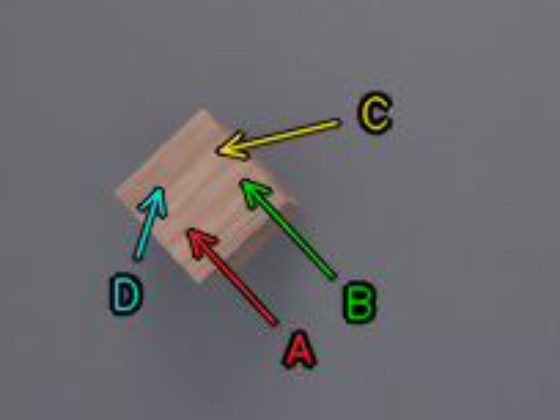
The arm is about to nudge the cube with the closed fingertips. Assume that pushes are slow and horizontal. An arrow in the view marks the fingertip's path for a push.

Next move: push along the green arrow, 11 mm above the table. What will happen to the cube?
It slides, and turns counterclockwise by about 35° (seen from above).
